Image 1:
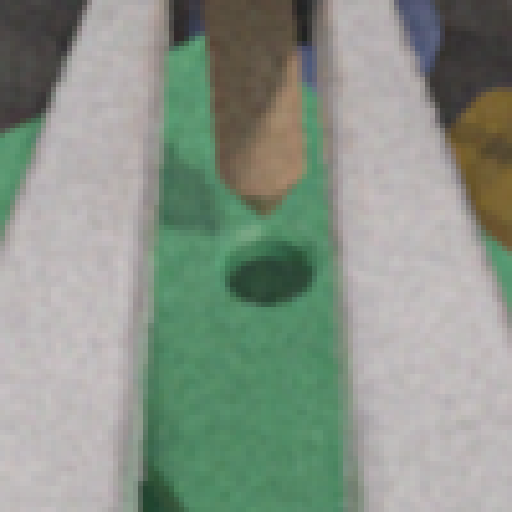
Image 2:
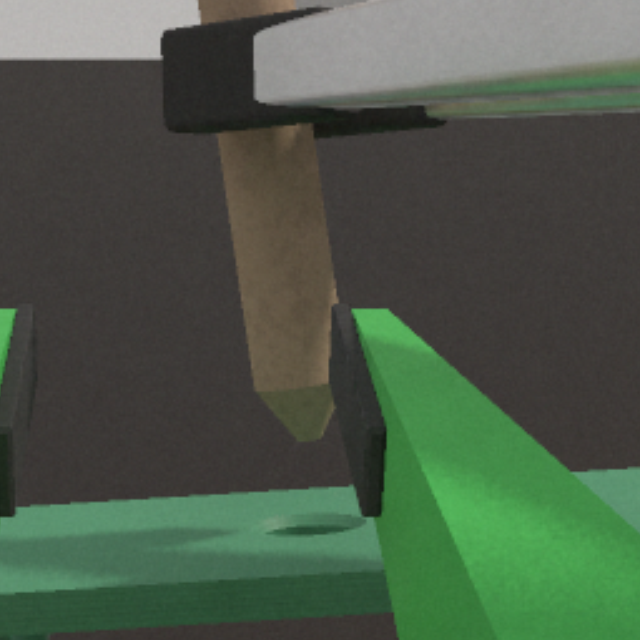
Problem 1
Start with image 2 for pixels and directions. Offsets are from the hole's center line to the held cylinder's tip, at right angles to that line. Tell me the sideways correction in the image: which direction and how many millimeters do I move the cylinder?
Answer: Left, 0.6 mm
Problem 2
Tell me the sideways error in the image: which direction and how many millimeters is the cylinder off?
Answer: Right, 0.6 mm
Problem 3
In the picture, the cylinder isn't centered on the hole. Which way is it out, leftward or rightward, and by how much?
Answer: Rightward, 0.6 mm
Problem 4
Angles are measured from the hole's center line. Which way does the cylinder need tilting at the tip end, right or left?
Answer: Left
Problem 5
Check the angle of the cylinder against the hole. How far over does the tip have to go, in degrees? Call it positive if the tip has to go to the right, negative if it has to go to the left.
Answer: -4.8°
